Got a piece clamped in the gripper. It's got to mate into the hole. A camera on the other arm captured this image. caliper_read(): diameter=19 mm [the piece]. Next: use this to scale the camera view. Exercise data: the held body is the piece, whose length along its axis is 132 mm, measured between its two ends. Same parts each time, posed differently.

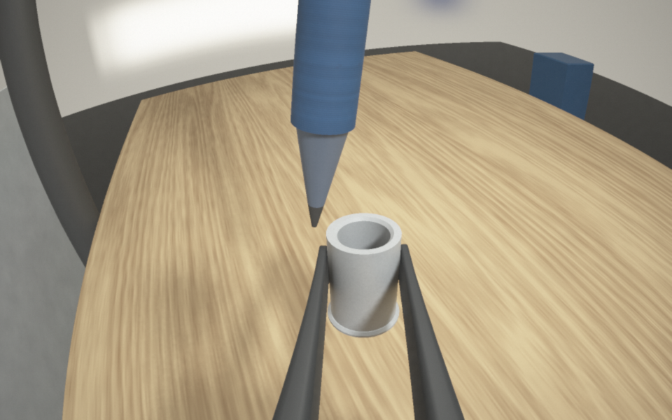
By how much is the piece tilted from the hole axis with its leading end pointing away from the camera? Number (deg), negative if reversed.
5
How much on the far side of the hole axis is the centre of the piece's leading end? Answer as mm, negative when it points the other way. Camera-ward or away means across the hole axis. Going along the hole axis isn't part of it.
-5.5
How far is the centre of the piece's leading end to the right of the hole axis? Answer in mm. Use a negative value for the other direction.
-17.4
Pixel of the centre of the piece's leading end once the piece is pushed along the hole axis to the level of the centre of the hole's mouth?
(315,242)
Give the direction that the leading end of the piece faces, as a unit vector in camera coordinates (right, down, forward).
[-0.10, 0.82, 0.56]

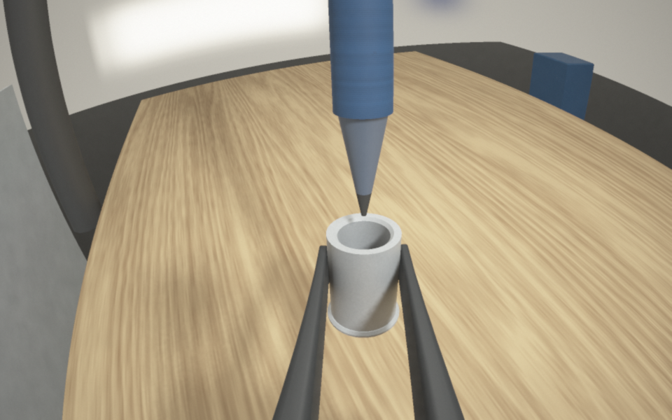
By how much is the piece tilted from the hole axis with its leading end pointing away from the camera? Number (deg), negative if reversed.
0
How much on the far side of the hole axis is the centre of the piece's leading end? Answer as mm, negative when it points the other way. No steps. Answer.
0.0
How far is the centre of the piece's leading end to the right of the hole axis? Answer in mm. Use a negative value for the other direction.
0.0
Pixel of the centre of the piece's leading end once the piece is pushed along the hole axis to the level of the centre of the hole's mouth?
(363,232)
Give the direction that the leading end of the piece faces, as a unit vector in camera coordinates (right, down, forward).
[0.04, 0.87, 0.49]

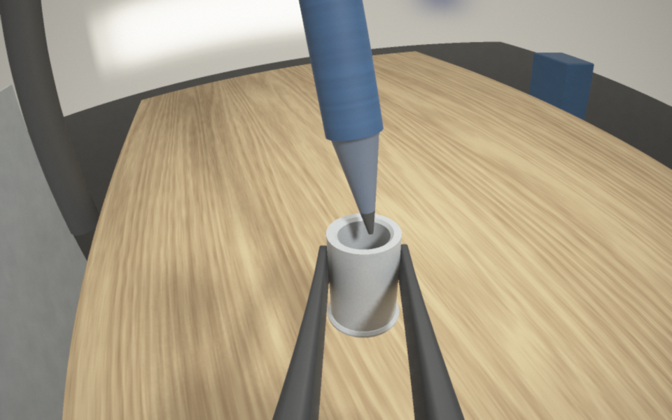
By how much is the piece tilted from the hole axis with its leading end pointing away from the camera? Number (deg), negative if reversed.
-3
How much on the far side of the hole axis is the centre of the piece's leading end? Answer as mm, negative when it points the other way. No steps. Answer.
-1.2
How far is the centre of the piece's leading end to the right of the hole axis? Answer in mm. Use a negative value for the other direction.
2.5
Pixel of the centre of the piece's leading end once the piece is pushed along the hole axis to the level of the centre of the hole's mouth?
(370,233)
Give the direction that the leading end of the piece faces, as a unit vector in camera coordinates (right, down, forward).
[0.18, 0.89, 0.42]

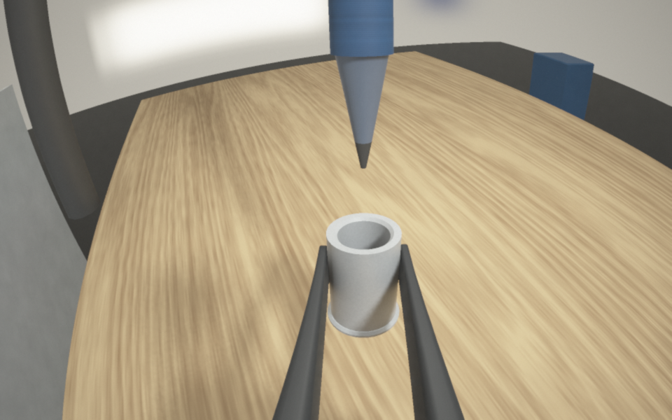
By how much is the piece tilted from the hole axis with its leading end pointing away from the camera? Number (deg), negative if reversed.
0
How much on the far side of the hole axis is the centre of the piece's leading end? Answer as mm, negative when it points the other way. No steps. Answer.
-0.2
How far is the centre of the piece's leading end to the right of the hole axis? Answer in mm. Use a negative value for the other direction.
-0.1
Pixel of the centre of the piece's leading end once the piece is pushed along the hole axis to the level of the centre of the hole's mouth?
(363,232)
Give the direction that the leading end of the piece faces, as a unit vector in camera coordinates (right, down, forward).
[0.04, 0.87, 0.49]

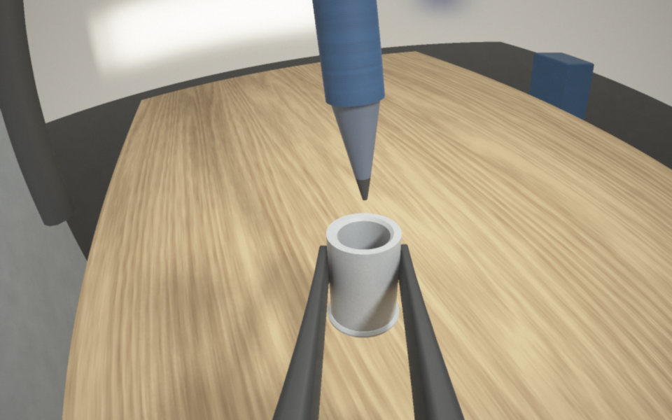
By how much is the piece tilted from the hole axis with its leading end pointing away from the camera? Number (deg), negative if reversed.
3
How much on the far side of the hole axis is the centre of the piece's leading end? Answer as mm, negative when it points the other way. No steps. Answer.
4.9
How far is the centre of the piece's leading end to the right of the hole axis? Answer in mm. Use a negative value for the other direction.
0.4
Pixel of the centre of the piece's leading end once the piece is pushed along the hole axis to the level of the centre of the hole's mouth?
(364,224)
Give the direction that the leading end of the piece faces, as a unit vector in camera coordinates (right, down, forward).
[0.12, 0.84, 0.53]

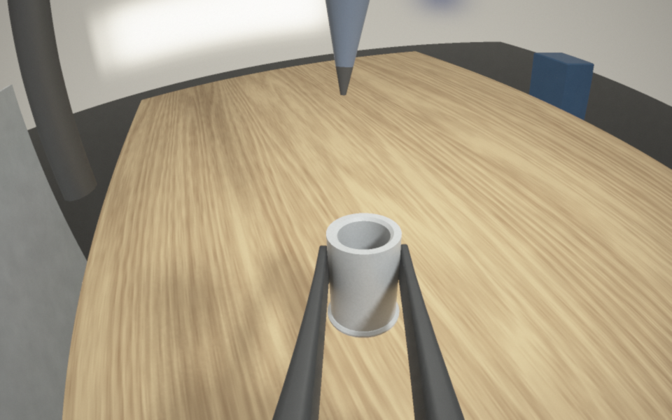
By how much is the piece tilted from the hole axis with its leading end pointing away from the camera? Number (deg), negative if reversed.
-3
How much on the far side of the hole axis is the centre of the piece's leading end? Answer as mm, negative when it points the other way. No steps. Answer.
5.2
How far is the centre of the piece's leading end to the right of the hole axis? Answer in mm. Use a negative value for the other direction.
-6.1
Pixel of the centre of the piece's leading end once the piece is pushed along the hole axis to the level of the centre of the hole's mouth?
(347,224)
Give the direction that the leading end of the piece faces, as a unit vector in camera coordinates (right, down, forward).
[-0.04, 0.89, 0.45]

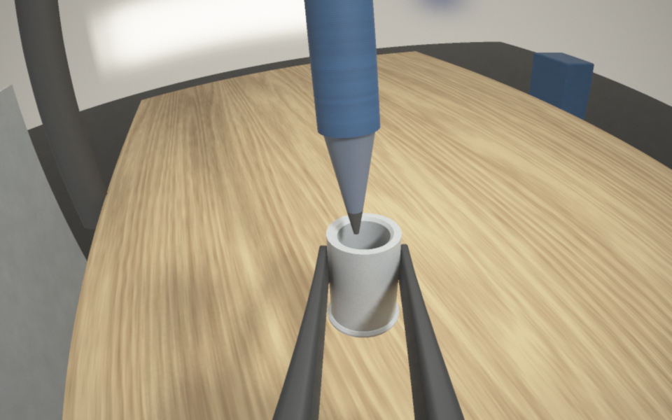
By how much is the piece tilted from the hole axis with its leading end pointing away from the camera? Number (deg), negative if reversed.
0
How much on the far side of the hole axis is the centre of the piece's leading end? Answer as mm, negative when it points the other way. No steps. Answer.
-6.4
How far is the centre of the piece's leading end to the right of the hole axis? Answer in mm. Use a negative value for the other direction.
-2.7
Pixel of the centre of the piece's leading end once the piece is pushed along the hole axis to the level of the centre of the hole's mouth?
(356,242)
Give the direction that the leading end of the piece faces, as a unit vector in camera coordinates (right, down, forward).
[0.08, 0.87, 0.49]

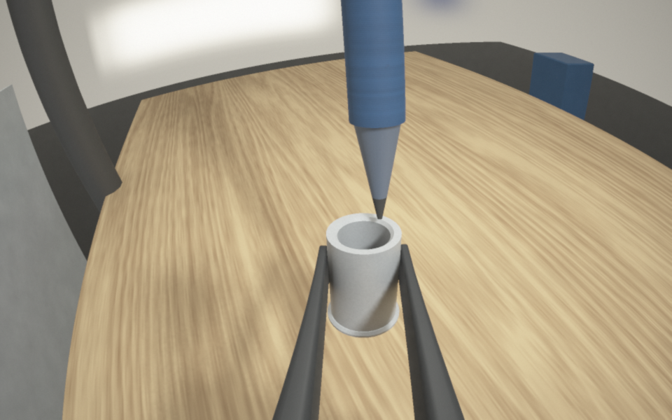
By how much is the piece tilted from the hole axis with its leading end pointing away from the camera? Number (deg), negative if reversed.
-1
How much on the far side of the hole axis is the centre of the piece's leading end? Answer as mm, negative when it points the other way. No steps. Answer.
5.8
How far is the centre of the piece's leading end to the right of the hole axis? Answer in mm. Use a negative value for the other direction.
5.8
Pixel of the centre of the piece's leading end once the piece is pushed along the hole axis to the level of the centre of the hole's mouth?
(379,223)
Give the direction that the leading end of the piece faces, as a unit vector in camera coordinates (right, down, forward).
[0.07, 0.88, 0.48]
